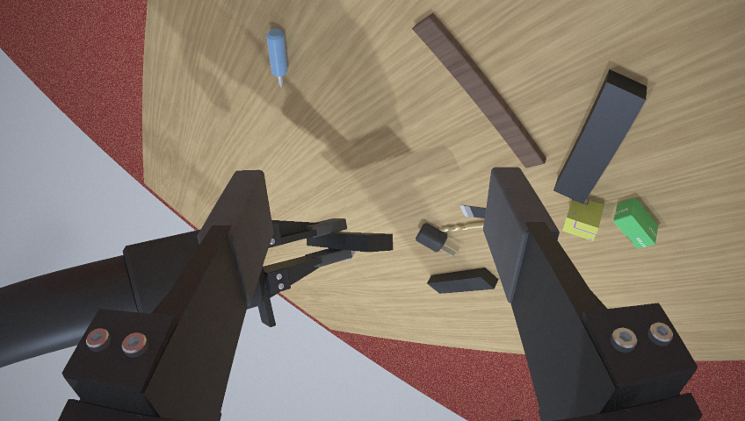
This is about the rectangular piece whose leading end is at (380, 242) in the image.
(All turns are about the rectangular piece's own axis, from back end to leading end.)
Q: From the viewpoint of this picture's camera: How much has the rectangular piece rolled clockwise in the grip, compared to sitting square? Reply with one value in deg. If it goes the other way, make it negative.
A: 11

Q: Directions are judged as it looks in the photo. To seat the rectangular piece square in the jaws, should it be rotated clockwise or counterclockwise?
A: Counterclockwise

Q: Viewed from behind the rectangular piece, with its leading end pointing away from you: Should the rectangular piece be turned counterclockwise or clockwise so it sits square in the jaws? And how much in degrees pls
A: 11 degrees clockwise

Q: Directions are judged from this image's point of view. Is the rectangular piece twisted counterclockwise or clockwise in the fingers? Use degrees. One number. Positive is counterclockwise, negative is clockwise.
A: -11
